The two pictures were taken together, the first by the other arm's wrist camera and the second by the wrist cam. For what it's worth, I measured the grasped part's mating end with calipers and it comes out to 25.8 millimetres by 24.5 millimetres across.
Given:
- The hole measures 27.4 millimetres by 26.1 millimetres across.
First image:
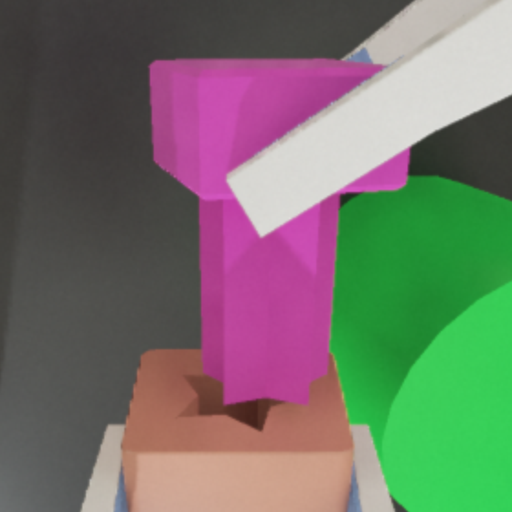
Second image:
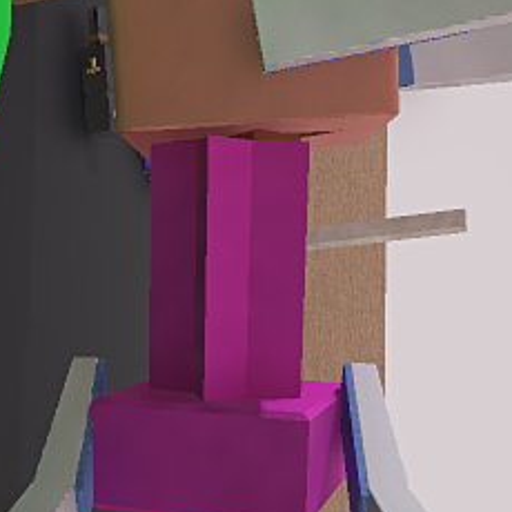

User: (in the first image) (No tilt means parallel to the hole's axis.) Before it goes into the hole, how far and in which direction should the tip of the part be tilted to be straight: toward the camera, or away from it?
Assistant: 4.8° away from the camera
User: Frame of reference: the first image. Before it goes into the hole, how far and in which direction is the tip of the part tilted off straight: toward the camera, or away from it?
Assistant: 4.8° toward the camera
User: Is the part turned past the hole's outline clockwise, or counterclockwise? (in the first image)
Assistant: counterclockwise
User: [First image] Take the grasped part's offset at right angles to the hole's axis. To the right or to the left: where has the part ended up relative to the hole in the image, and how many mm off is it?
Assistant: To the right, 5.5 mm
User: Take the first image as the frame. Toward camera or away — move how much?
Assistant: 3.4 mm toward the camera.
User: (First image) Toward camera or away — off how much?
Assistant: 3.4 mm away from the camera.
